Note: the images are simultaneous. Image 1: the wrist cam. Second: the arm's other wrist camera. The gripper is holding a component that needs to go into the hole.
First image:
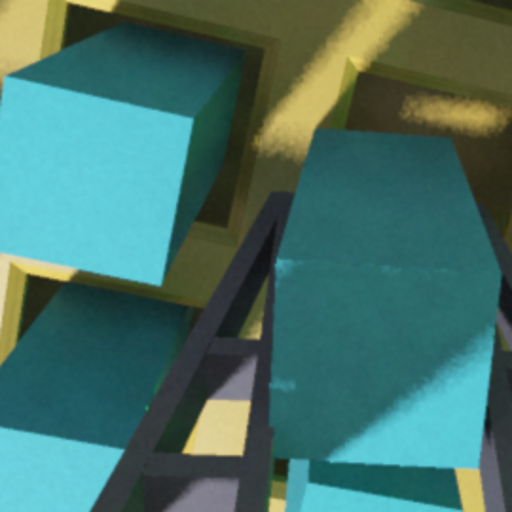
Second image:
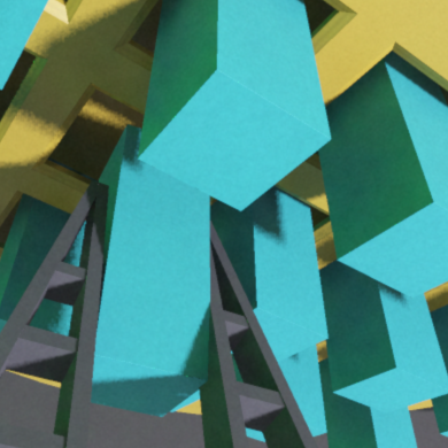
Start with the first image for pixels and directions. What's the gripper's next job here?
Twist the component 9.4 degrees clockwise, as seen from its rear end. Shift the component 6 mm to the right. Then push it straight in.
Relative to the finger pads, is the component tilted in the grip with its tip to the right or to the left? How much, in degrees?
right, 1.7 degrees
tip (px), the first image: (377, 198)
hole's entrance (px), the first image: (427, 185)
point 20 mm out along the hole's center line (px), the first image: (447, 247)
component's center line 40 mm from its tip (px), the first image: (381, 366)
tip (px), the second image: (152, 166)
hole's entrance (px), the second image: (120, 160)
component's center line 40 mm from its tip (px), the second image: (131, 387)
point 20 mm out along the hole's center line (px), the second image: (102, 250)
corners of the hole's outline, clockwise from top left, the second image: (94, 93), (202, 152), (140, 213), (42, 168)
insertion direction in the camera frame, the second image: [0.08, -0.73, 0.68]
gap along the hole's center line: 0 mm
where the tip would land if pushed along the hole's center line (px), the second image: (152, 164)
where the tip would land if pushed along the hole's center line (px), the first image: (377, 196)
